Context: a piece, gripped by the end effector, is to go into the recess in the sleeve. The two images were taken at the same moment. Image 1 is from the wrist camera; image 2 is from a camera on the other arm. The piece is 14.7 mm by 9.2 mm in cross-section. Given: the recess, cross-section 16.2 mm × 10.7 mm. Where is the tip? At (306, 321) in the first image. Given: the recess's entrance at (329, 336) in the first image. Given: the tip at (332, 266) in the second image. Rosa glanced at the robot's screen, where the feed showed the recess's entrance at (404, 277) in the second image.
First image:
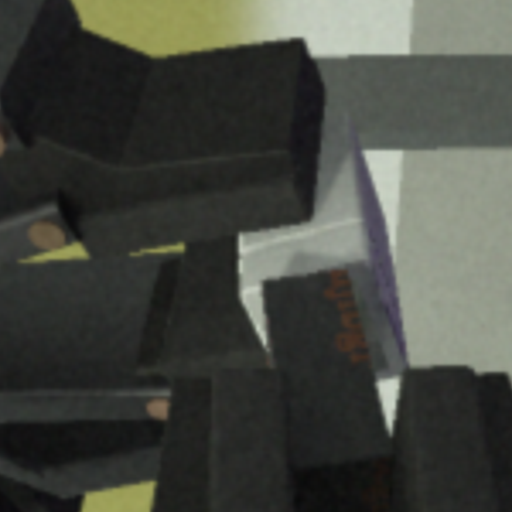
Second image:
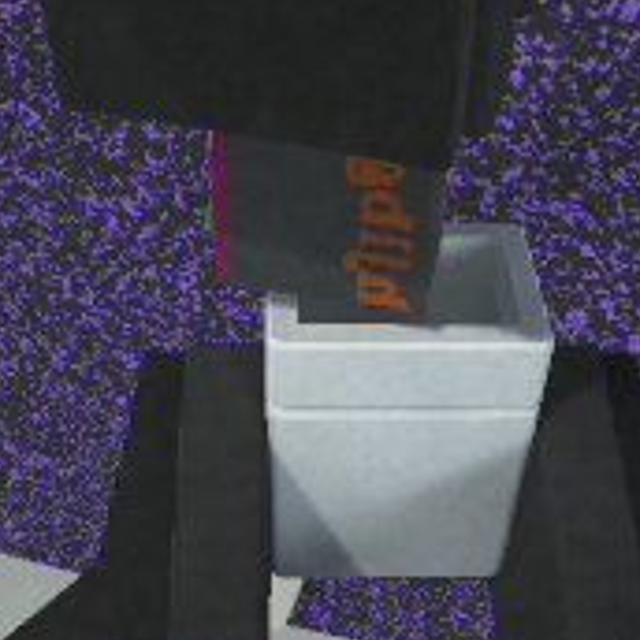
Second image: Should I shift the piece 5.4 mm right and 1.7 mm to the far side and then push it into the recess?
No. Tilt the piece's rear end 6° to the near side, pivoting on its tip. Twist it 15° counterclockwise, as seen from its rear end. Then make that move, and guide it straight in.
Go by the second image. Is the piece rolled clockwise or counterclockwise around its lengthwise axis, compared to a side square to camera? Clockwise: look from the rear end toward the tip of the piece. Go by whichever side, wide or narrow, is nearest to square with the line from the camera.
Clockwise
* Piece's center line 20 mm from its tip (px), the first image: (336, 466)
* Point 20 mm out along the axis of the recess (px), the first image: (341, 482)
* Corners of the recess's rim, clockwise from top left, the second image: (296, 234), (500, 236), (522, 325), (297, 324)
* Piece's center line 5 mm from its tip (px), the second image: (333, 206)
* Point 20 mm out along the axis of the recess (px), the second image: (424, 35)
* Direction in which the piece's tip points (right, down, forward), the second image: [0.00, 0.78, 0.63]
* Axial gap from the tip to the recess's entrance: 2.0 mm
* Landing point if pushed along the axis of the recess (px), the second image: (331, 287)
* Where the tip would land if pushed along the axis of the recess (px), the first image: (305, 308)
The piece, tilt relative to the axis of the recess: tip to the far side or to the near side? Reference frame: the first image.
Far side
